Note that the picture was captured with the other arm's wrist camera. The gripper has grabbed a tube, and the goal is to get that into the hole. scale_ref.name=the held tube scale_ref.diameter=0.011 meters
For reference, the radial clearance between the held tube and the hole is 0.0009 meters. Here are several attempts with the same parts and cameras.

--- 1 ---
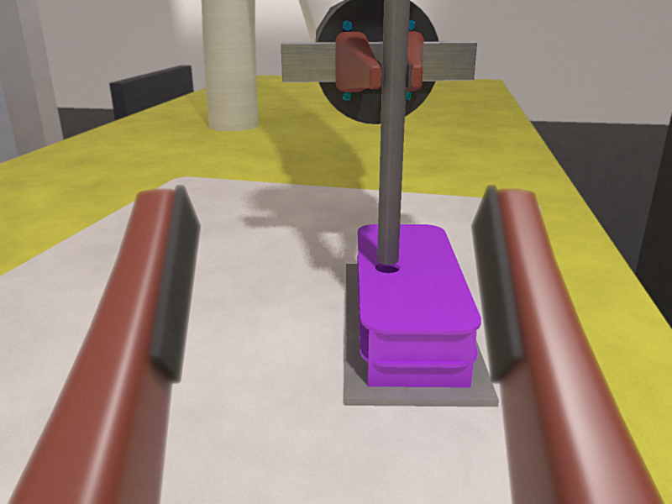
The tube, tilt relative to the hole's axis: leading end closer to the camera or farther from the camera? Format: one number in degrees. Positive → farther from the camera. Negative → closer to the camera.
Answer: 0

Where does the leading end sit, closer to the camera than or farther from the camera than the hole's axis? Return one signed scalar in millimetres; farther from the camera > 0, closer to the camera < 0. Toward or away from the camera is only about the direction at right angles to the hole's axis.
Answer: 0

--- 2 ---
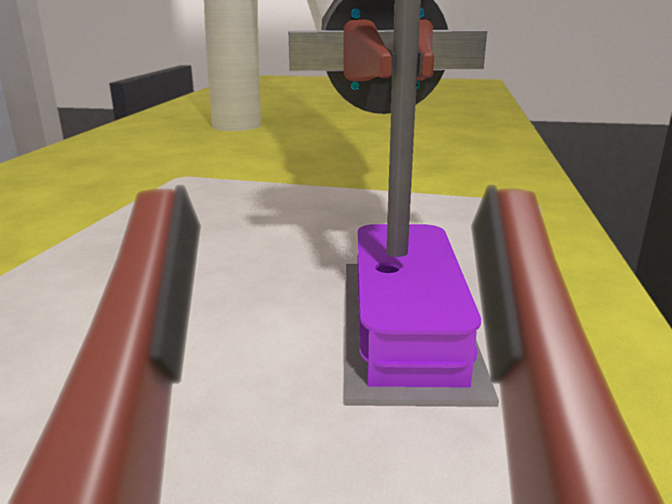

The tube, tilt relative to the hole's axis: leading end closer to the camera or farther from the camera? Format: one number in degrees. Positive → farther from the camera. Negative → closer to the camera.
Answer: 0

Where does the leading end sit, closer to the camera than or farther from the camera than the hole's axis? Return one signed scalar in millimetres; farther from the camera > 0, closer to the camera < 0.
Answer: -1

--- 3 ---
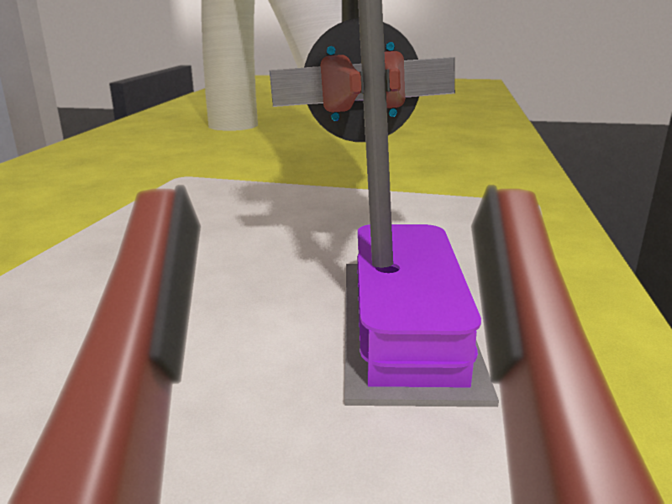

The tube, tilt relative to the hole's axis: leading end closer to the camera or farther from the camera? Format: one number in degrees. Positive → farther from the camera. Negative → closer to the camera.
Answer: -7

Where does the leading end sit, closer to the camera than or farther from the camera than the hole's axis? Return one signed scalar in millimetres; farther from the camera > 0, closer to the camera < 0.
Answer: 2

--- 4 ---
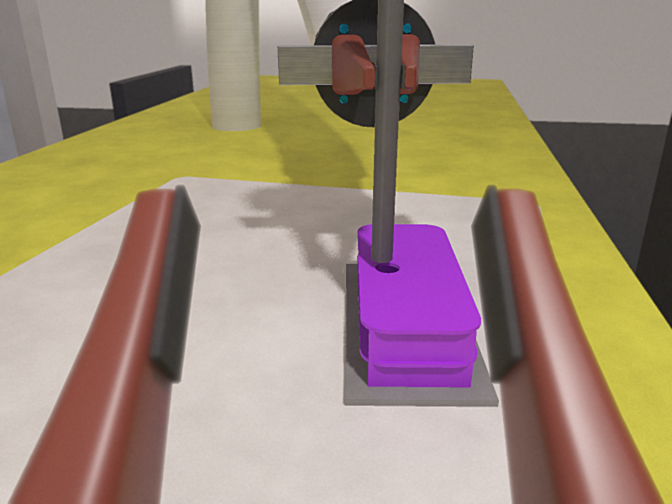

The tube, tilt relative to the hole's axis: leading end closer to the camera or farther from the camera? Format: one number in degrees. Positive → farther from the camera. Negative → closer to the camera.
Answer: 2

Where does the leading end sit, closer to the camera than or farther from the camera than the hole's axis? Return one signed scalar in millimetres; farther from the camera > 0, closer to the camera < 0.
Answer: 2

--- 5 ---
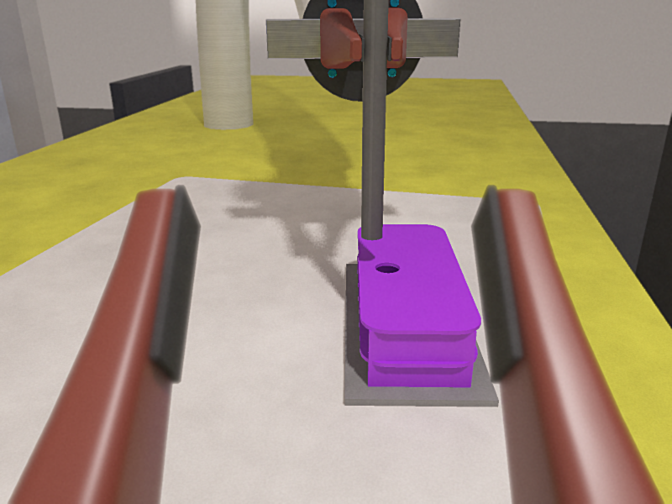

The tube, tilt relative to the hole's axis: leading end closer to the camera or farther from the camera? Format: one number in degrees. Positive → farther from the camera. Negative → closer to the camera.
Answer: -2

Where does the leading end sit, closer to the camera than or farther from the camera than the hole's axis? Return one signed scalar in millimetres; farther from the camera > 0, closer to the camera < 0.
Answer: 5

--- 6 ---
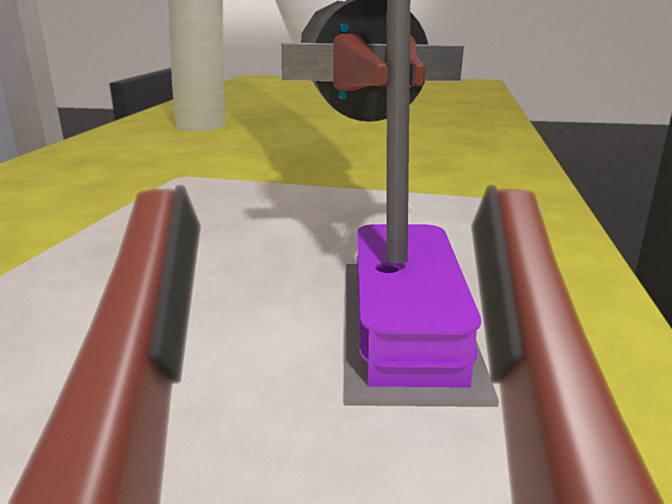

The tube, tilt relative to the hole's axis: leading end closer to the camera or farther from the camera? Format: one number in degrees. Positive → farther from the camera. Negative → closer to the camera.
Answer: -13

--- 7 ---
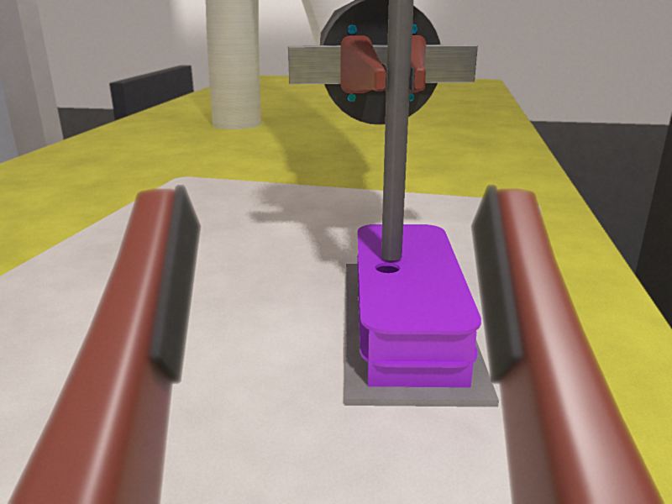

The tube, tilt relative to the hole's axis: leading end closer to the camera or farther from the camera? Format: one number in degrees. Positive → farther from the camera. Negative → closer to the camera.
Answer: 0

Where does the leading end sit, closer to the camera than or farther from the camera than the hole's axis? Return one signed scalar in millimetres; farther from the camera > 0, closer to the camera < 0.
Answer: 11

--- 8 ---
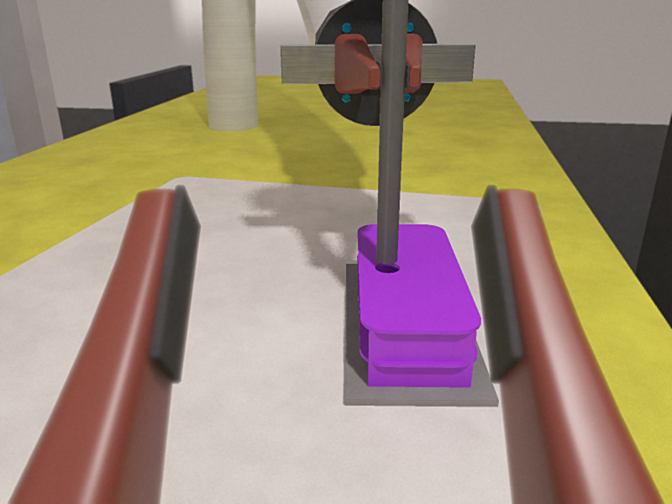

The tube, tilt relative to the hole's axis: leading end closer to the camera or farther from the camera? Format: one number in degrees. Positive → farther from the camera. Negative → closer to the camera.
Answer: 0

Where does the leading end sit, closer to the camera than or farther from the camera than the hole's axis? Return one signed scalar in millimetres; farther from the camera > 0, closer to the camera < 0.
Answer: 1
